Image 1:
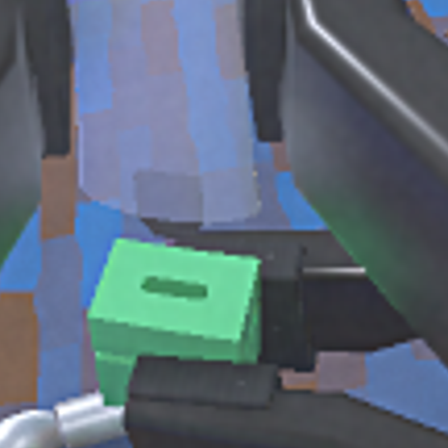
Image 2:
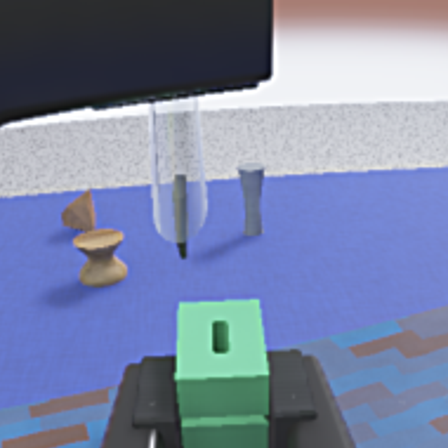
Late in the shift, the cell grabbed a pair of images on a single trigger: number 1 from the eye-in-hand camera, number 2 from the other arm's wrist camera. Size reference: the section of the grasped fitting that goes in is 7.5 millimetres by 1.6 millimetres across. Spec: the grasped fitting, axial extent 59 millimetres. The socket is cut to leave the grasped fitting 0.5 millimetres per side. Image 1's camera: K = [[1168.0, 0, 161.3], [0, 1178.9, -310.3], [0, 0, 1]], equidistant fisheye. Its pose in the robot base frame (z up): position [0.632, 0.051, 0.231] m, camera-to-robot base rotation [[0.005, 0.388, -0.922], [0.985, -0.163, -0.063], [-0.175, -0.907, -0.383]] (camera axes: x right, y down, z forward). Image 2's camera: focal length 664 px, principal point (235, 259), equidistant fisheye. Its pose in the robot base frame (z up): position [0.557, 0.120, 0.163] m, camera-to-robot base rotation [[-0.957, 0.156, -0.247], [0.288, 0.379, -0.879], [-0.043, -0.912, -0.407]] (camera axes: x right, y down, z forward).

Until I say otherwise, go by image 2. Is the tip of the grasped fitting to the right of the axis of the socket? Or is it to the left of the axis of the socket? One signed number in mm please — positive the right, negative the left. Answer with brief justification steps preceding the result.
Tip at (183, 251), socket at (220, 336)
Gap along the axis ≈ 16.8 mm
Pushed straight in, it lands at (191, 343)
Its miss has a component of 29.8 px to the left
Scale that way ≈ 6.37 px/mm
Offset = 29.8 / 6.37 = 4.7 mm
Answer: -4.7
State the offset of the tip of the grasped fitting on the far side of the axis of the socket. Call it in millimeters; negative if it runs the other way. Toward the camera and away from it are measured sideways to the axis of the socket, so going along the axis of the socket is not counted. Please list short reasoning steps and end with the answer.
Image 2: tip at (183, 251), socket at (220, 336)
Image 1: tip at (172, 235), socket at (174, 288)
Let g be the gap along the axis, d the offset away from image 2's camera, and s the offset to the right in image 2
s ≈ -4.7 mm
In image 2 it looks 12.3 mm out along the axis: 0.79 g + 0.61 d + 0.02 s = 12.3
In image 1 it looks 0.1 mm across the axis (right is positive): -0.97 d + 0.26 s = 0.1
Solving: g = 16.7 mm, d = -1.4 mm
Answer: -1.4
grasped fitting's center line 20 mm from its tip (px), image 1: (162, 116)
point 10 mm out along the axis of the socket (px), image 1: (171, 240)
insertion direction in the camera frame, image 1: [0.05, 0.91, 0.40]
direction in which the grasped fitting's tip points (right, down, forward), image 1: [0.06, 0.91, 0.40]
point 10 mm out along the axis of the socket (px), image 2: (217, 283)
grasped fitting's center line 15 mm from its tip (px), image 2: (176, 153)
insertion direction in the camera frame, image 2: [0.02, 0.86, 0.52]
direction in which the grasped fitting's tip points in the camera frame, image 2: [0.03, 0.86, 0.51]
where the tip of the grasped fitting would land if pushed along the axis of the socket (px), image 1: (178, 317)
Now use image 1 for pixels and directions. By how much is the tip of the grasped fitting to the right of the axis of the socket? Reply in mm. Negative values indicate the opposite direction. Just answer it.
0.1
